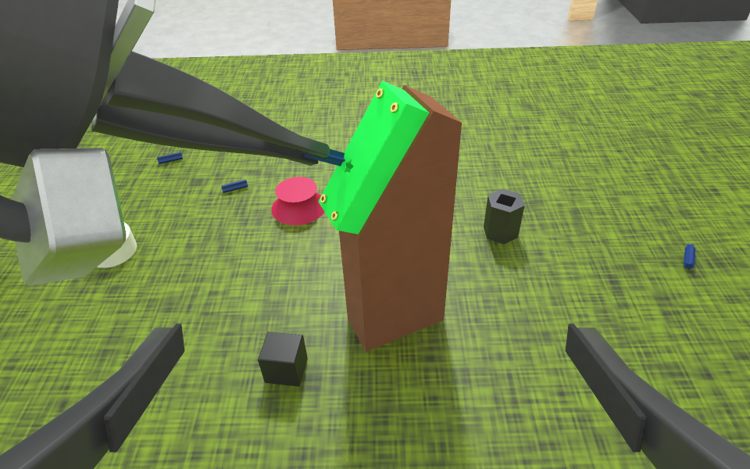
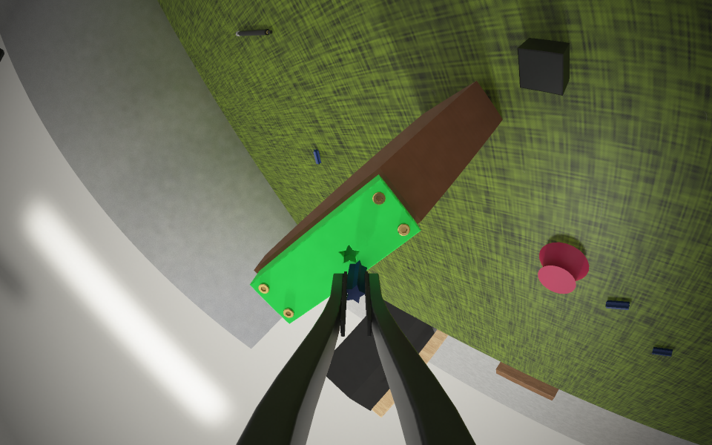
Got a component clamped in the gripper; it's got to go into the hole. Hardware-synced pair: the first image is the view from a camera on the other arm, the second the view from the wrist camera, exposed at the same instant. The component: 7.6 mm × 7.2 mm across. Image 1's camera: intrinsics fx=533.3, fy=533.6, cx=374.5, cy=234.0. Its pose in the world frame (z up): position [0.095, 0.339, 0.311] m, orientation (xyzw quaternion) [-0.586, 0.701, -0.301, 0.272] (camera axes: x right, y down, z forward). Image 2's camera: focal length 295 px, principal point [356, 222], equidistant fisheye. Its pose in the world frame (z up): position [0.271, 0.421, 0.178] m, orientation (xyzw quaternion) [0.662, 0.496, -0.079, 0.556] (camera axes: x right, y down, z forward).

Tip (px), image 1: [341, 159]
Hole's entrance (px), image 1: [348, 167]
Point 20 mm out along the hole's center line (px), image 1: [317, 158]
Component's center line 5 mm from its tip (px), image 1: [334, 157]
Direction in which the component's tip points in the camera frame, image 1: [0.75, 0.12, 0.66]
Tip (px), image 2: [357, 268]
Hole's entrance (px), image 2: [349, 254]
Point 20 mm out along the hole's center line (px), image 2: [347, 275]
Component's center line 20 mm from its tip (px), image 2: [355, 289]
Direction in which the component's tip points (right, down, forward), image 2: [0.05, -0.24, 0.97]
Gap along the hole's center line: 2 mm
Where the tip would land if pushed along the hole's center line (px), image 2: [357, 266]
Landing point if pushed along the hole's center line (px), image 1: [344, 160]
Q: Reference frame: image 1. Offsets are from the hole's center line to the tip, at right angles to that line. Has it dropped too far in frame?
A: No
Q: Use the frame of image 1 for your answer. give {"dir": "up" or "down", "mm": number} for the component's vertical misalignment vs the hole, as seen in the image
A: {"dir": "up", "mm": 3}
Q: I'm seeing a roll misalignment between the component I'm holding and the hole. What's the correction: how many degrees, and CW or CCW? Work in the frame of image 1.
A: 16° CCW
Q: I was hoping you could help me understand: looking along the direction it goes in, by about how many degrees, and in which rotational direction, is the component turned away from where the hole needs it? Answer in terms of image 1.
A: 16° clockwise
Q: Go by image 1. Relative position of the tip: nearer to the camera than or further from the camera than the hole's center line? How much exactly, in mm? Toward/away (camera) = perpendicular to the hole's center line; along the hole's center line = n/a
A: Further, 6 mm
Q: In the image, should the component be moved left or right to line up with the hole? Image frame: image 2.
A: Left
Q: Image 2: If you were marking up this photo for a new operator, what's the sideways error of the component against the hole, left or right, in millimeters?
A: Right, 4 mm
